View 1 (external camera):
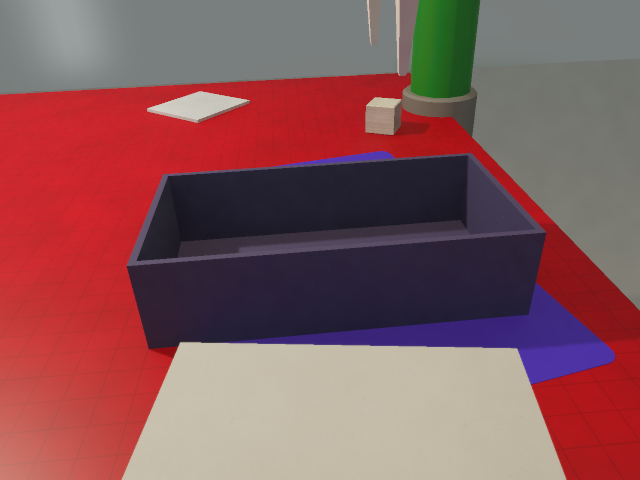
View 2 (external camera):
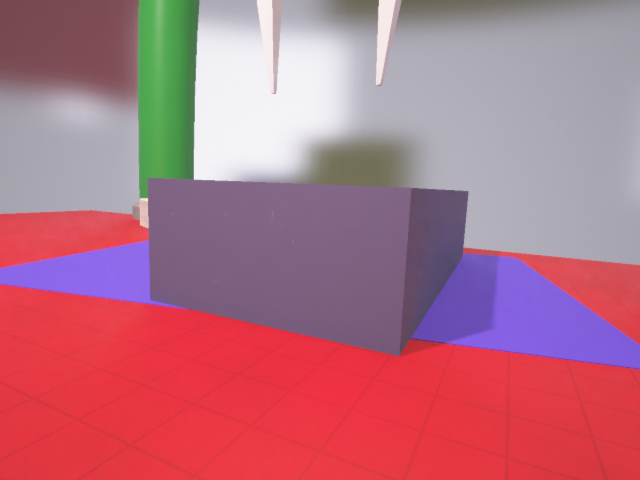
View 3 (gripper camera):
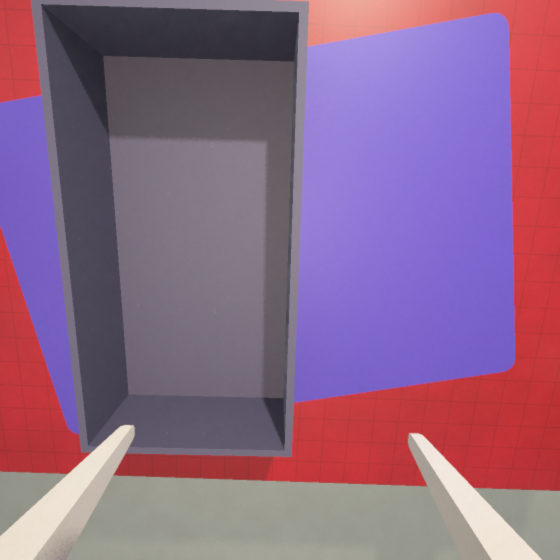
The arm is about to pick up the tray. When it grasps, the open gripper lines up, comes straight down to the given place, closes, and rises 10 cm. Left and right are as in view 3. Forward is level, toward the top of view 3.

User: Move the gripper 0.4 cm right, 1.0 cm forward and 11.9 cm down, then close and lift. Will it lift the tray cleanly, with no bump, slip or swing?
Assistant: Yes

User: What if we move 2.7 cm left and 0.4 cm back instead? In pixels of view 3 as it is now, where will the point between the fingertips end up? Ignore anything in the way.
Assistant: [184, 444]
